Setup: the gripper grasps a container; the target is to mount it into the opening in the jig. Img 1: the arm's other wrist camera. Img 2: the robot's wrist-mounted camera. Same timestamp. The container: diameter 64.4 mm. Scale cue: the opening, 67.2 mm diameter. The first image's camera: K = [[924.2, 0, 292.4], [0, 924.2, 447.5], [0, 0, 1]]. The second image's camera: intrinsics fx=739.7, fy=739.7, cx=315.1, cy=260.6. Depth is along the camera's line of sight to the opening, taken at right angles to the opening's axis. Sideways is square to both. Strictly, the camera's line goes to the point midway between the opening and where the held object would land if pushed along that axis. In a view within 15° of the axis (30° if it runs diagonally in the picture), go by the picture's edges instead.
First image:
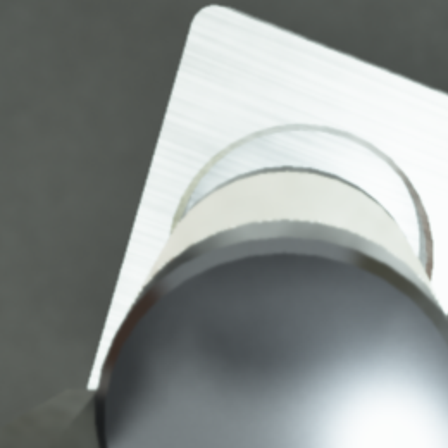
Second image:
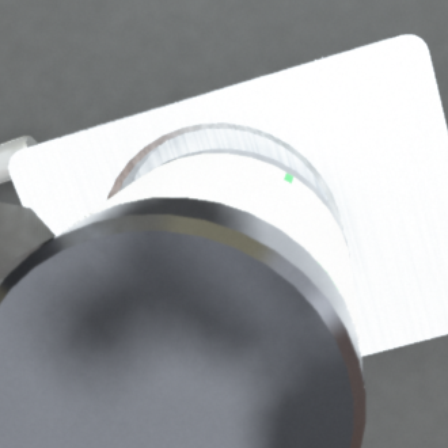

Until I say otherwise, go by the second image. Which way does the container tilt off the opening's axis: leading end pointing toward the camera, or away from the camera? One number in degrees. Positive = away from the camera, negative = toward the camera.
0
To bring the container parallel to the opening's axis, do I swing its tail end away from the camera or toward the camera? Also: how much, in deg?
0°
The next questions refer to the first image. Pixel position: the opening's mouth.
(300, 264)
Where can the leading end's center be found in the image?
(288, 300)
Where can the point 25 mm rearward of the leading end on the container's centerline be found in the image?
(287, 331)
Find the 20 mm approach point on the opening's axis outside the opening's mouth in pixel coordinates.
(301, 283)
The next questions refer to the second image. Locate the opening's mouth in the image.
(222, 245)
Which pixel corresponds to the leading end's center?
(227, 271)
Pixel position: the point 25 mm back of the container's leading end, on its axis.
(213, 302)
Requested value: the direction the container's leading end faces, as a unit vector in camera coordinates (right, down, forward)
[0.02, -0.28, 0.96]
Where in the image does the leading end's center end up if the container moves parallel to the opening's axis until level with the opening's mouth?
(238, 248)
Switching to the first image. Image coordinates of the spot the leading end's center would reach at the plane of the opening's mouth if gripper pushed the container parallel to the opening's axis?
(288, 276)
